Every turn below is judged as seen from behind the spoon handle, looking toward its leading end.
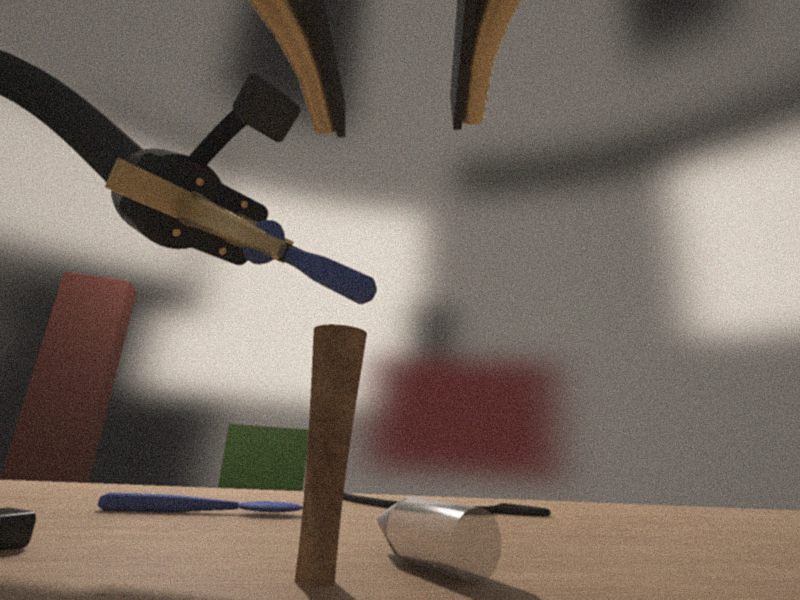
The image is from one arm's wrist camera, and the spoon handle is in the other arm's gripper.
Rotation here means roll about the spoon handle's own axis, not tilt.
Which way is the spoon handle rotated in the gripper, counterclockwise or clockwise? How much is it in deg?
counterclockwise, 5 deg
